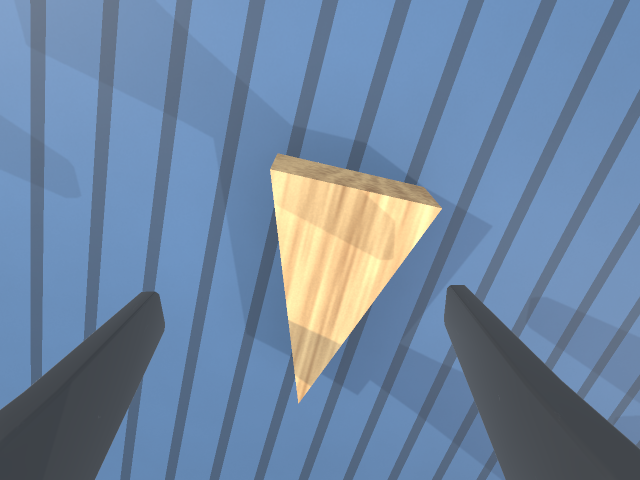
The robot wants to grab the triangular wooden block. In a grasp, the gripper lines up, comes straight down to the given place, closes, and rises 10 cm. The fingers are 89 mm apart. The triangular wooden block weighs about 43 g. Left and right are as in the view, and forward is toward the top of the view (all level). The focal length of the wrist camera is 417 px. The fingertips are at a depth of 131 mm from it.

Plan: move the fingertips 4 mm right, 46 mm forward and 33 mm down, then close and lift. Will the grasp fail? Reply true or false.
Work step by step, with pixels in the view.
Open fingertips: (186, 144) and (444, 138)
Their height above the table: 12 mm
Way in: clear.
The fingers overlap it by 14 mm from their tips.
They meet a corner or a slope.
That's too steep for friction to hold.
Answer: true

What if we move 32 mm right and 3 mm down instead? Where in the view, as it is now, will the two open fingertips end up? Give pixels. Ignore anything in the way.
(265, 305) and (544, 299)

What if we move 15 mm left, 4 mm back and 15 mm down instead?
(136, 295) and (388, 289)

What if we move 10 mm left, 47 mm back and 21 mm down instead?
(172, 379) and (391, 375)
